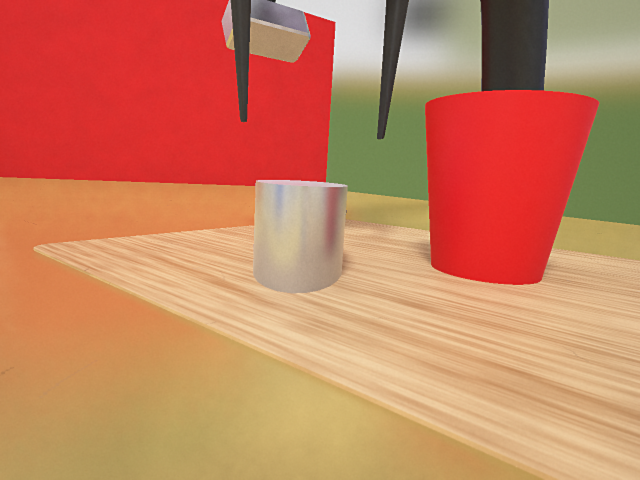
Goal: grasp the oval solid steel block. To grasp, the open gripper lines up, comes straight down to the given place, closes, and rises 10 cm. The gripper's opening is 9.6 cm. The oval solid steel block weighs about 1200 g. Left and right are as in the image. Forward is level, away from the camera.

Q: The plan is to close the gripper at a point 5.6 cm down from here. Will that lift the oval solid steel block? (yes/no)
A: no
